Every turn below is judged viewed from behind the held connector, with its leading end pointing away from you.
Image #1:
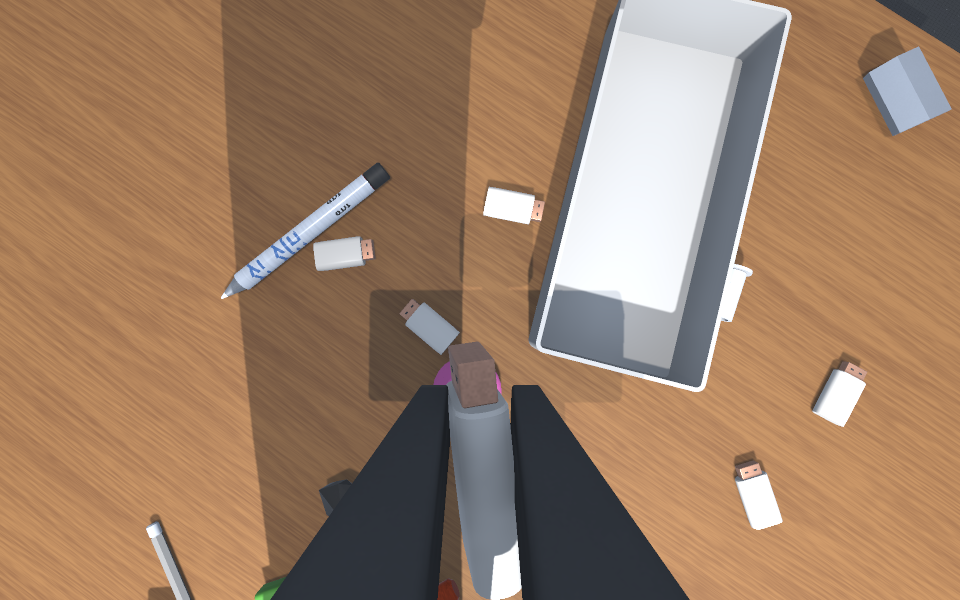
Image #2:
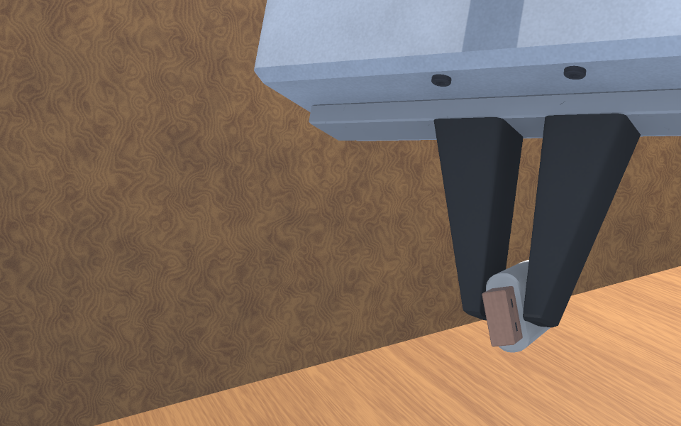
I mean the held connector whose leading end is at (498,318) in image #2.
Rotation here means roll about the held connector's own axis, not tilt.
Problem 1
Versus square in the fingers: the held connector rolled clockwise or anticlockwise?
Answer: Clockwise
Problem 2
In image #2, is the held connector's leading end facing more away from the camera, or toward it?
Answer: Toward
